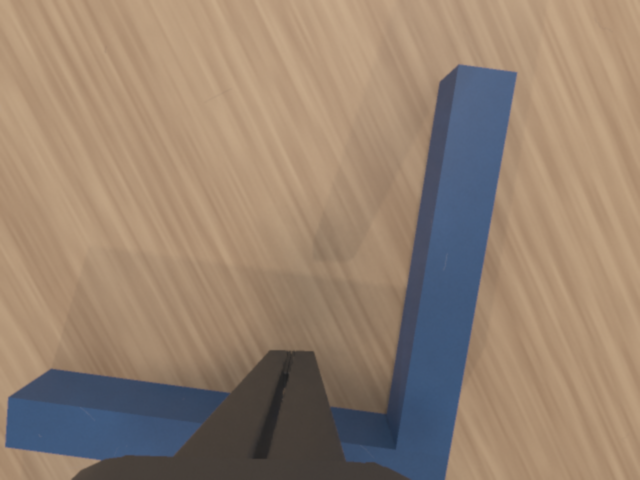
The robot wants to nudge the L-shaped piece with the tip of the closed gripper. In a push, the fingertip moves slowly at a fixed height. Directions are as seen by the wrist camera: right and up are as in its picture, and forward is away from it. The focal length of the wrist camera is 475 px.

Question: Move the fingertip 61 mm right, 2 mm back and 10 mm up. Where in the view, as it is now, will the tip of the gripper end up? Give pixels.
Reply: (486, 327)

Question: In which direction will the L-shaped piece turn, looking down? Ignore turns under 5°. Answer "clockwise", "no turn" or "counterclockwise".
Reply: no turn
